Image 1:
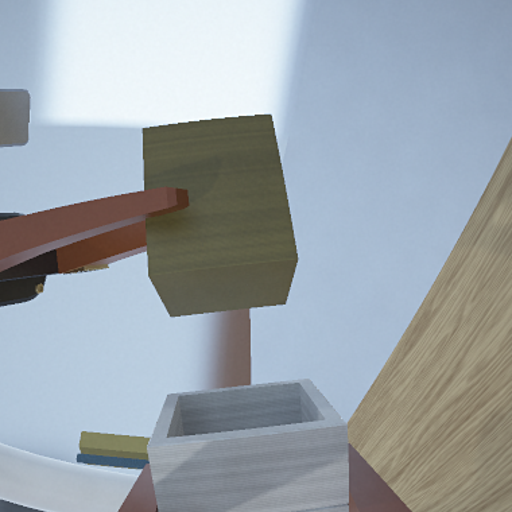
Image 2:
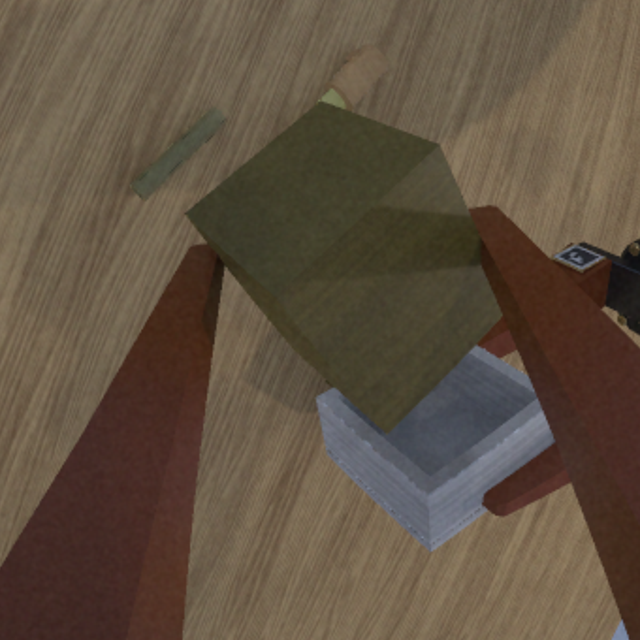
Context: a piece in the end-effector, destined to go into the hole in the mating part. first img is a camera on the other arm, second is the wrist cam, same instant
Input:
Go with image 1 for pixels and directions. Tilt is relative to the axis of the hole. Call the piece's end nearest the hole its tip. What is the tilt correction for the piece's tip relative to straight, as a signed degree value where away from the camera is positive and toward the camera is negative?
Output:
+22°
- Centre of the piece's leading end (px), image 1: (226, 291)
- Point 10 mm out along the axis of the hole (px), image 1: (238, 371)
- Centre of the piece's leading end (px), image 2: (395, 331)

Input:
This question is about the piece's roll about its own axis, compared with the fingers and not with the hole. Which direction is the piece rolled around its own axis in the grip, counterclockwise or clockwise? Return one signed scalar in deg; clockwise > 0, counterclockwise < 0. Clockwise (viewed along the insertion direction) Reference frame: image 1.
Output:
-33
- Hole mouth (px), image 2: (437, 398)
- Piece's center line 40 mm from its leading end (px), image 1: (213, 176)

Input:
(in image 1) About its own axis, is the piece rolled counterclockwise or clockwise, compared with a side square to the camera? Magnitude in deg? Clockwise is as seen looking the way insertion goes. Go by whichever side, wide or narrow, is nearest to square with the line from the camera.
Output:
0°
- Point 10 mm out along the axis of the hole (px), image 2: (436, 371)

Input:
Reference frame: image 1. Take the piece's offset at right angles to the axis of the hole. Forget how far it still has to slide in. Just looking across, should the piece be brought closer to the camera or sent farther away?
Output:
closer

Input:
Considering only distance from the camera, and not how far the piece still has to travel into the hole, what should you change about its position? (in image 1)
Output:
Move it closer to the camera
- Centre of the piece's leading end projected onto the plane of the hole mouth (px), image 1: (237, 395)
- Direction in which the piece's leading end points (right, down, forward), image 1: [0.11, 0.98, -0.16]
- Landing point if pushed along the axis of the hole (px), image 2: (404, 423)
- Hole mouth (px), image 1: (242, 406)
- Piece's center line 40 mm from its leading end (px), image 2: (321, 214)
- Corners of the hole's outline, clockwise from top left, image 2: (336, 397), (442, 335), (539, 395), (430, 476)

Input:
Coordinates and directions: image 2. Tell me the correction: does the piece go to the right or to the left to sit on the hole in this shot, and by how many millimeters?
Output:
To the right, 9 millimeters

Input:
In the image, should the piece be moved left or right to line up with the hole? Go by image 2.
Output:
Right
